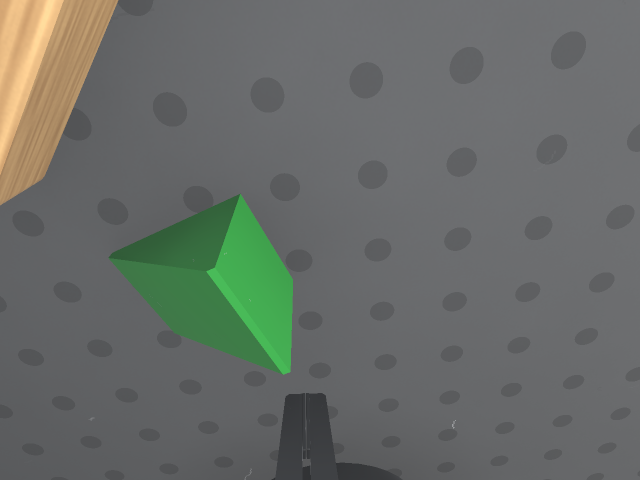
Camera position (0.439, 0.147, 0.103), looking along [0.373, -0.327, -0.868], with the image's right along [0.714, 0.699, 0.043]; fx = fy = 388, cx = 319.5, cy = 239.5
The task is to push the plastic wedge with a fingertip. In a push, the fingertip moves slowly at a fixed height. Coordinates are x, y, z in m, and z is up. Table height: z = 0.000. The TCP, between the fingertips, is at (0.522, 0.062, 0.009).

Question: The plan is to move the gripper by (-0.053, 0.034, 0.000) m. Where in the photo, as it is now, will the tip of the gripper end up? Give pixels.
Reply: (250, 253)

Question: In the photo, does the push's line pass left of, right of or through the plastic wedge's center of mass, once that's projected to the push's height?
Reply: Right of it

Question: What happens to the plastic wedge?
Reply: It slides, and turns counterclockwise by about 30° (seen from above).

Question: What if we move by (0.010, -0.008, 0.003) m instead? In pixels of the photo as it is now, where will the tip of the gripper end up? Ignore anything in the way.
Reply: (311, 428)

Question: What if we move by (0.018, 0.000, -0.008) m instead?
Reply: (338, 400)
